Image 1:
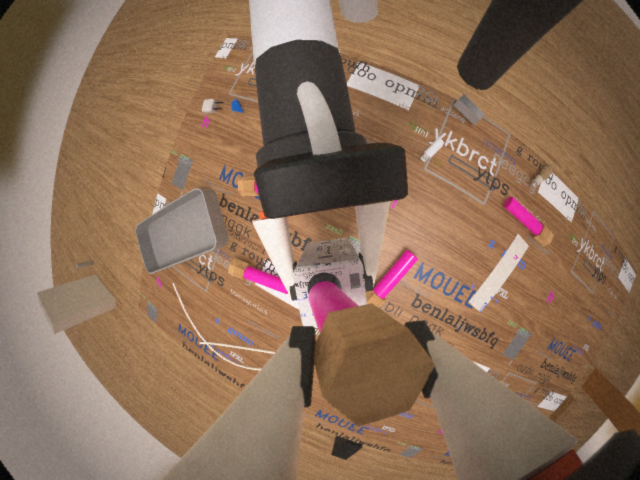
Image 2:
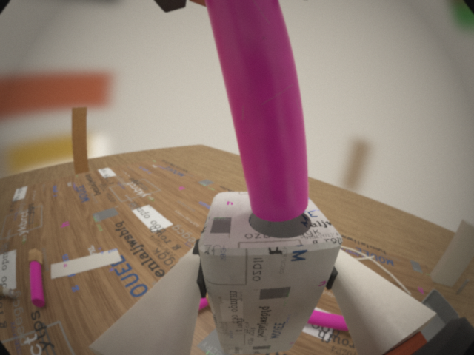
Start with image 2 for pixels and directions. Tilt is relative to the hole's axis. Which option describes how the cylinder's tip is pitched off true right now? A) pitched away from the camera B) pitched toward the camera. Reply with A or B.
A
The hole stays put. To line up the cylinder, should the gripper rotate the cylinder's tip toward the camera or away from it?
Rotate the tip 11° toward the camera.
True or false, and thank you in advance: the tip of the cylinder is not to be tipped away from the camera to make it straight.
True
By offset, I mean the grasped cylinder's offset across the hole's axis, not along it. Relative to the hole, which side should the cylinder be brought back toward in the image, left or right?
Right
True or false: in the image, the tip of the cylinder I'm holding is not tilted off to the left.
True
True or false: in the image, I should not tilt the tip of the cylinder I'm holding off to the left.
False
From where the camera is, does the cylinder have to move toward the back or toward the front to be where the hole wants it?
front
